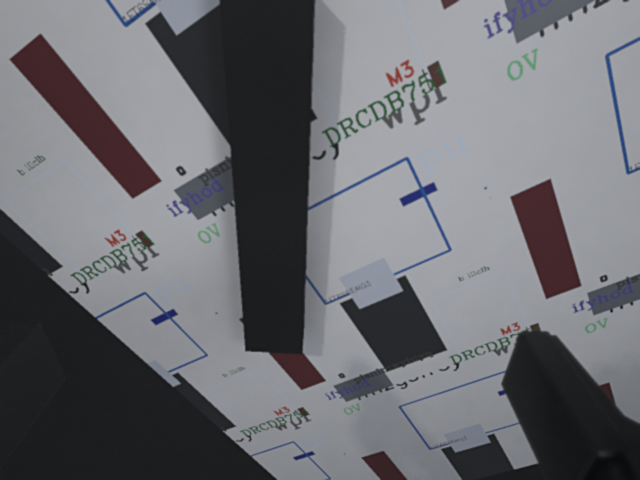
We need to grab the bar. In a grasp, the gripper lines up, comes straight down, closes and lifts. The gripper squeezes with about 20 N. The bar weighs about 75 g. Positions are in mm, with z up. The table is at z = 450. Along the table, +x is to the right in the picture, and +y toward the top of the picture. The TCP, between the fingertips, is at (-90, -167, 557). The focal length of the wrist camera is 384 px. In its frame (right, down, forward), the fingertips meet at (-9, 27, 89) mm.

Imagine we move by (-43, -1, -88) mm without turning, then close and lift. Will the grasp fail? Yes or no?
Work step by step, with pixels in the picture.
Open fingertips: (83, 198) and (325, 201)
Their height above the table: 19 mm
Way in: clear.
Between the pads: nothing. They close 4 mm short of it.
Answer: Yes

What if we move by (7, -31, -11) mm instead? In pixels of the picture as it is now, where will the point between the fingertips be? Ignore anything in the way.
(313, 399)

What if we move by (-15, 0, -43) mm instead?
(249, 254)

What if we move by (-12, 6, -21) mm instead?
(244, 280)

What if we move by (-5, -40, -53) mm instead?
(287, 324)

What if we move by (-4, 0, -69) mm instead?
(287, 218)

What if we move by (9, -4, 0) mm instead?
(318, 367)

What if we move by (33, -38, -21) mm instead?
(393, 391)
